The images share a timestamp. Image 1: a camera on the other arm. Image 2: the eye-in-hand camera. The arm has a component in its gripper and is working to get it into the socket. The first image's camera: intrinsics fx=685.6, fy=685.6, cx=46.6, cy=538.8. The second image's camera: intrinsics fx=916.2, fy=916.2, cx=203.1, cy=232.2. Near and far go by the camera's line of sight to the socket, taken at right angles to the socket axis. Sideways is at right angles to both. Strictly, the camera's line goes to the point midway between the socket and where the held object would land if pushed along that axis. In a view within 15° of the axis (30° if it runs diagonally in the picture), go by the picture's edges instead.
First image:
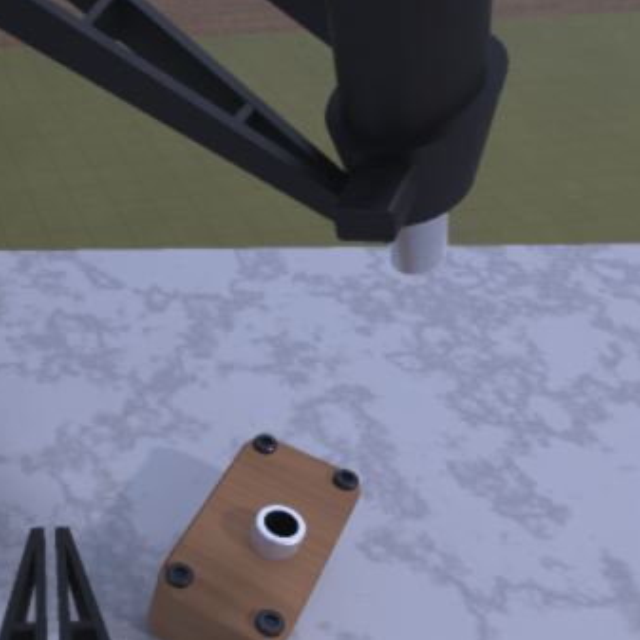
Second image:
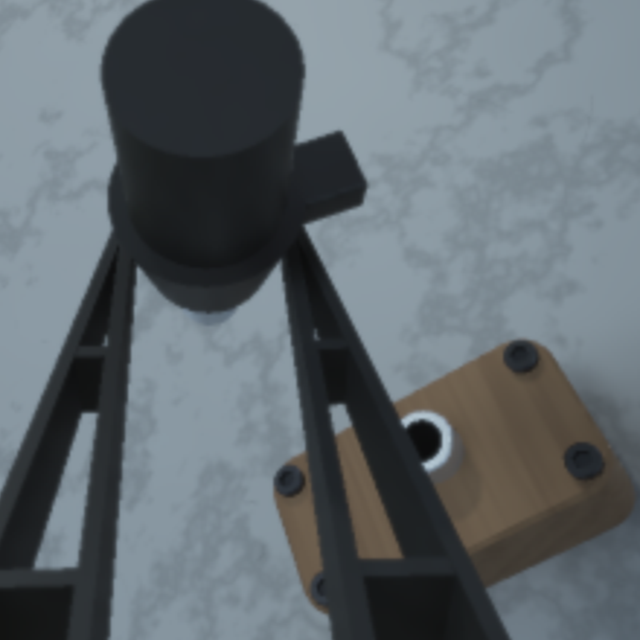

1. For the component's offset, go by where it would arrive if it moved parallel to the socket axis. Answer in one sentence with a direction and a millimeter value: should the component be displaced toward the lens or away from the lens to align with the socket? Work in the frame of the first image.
It should be displaced 6.3 mm toward the lens.

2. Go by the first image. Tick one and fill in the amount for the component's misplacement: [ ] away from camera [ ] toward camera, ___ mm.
Away from camera, 6.3 mm

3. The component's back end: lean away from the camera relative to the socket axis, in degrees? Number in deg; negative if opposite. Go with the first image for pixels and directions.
-26

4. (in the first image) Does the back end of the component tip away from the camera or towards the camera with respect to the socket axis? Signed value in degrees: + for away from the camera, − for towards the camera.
-26
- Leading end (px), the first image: x=418, y=255
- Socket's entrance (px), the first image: x=281, y=523
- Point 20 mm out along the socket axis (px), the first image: x=307, y=471
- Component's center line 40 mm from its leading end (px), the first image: x=409, y=40
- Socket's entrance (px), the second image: x=420, y=441
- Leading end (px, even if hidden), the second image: x=209, y=297
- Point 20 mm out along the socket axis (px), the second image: x=382, y=405
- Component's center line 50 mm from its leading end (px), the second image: x=204, y=112
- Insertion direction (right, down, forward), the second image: [0.52, 0.49, 0.70]
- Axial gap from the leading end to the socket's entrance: 71.4 mm
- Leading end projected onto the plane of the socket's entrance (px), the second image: x=392, y=454
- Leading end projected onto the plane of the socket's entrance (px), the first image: x=291, y=508

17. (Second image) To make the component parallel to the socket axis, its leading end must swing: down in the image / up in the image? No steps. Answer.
Down

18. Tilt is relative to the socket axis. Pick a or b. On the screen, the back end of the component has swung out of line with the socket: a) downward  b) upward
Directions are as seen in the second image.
a
